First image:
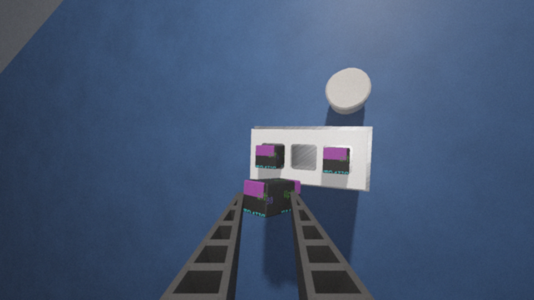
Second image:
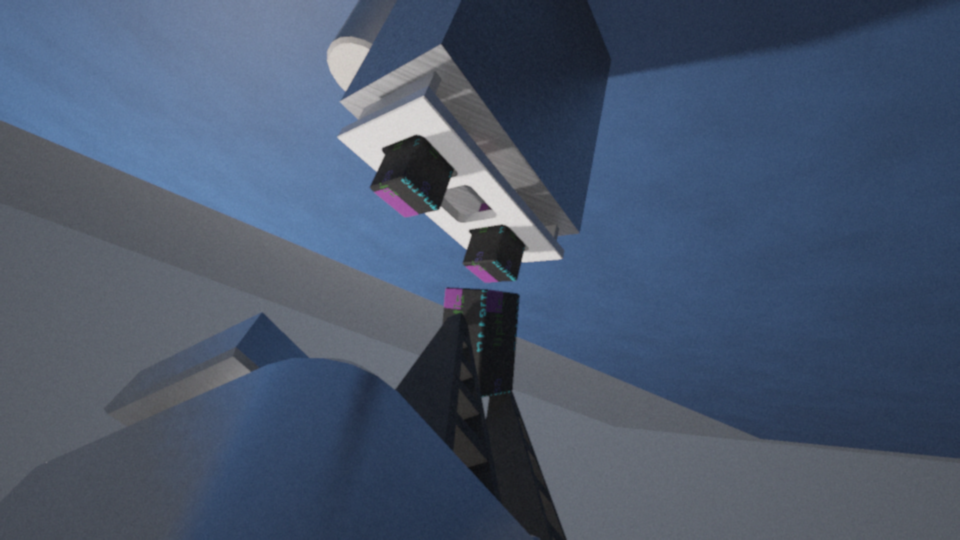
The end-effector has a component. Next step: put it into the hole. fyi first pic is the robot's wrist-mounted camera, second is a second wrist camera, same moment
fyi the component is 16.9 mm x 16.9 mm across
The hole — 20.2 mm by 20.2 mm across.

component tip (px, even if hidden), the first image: x=288, y=192
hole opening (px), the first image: x=303, y=157
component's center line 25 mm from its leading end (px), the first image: x=260, y=197
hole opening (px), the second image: x=463, y=205
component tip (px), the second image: x=483, y=290
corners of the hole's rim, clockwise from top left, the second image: x=426, y=193, x=468, y=183, x=500, y=217, x=459, y=223
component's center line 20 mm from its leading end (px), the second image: x=477, y=356
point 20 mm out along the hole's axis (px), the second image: x=448, y=251
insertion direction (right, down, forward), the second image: [0.26, -0.88, 0.40]
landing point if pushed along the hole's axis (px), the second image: x=508, y=198
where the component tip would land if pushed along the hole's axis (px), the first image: x=300, y=183
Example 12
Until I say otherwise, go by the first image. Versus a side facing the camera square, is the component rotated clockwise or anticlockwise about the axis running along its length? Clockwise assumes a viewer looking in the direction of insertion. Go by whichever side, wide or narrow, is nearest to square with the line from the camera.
clockwise
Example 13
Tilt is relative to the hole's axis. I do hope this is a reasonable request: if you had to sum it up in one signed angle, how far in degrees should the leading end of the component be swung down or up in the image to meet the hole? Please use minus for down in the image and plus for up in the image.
+4°
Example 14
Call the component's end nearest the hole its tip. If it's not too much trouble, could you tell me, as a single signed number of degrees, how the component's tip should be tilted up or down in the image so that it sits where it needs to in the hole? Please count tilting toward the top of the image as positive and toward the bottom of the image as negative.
+4°
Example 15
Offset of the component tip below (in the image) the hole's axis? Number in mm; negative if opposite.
+19.6
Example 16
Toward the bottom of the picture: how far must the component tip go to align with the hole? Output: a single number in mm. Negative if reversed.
-19.6
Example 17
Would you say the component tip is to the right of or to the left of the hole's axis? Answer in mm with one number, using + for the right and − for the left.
-1.7
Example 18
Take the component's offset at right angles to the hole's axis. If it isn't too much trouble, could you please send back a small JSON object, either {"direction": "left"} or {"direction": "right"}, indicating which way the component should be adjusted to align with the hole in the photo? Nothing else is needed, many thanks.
{"direction": "right"}
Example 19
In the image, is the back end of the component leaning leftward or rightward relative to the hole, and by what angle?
Leftward, 21°
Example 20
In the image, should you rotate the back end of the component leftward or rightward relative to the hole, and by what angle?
Rightward, 21°
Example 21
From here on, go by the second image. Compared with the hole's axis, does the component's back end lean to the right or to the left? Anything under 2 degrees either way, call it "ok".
right
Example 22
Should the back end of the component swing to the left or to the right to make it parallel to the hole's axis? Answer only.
left
